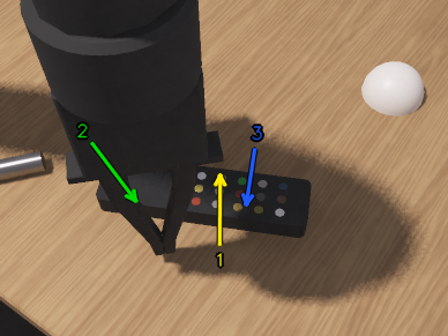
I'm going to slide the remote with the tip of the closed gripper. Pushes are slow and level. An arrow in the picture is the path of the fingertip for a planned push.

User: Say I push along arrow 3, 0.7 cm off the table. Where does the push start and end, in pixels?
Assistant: From (254, 149) to (246, 204)

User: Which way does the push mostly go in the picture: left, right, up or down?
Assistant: down

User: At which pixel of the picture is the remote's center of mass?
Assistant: (204, 195)

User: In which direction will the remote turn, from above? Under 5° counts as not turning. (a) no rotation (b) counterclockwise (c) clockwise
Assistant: c
